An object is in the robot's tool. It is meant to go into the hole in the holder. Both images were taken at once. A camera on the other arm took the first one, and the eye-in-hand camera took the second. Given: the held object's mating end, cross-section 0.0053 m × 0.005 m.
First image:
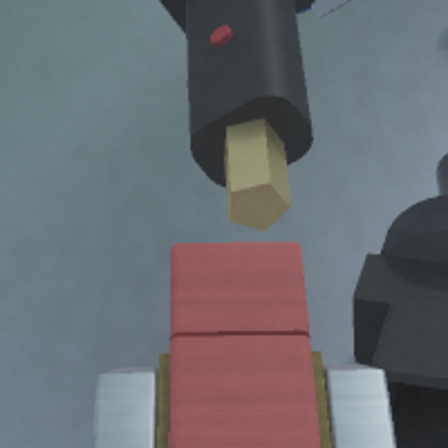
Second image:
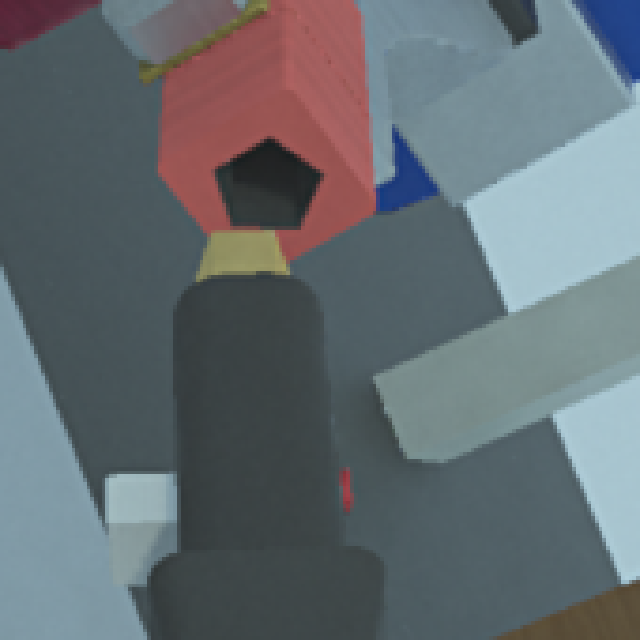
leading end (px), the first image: (257, 207)
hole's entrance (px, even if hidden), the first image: (235, 291)
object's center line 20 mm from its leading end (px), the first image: (245, 68)
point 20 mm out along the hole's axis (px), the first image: (229, 139)
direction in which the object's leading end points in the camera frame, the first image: [0.03, 0.64, -0.77]
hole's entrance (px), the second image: (267, 187)
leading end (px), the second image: (243, 265)
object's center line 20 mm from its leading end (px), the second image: (257, 491)
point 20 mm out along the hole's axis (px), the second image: (269, 388)
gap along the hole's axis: 11 mm
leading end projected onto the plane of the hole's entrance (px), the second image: (243, 164)
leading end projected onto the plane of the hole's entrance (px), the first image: (262, 293)

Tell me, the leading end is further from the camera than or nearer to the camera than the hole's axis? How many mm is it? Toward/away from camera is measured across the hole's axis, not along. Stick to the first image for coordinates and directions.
0 mm

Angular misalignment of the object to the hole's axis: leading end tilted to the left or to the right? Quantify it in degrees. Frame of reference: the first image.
right, 1 degree

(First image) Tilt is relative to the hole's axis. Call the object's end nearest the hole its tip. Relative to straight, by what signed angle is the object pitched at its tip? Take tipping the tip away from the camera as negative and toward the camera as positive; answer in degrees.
-2°

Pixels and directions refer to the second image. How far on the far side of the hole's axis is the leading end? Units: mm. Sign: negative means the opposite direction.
-2

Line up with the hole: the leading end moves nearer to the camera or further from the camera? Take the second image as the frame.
further
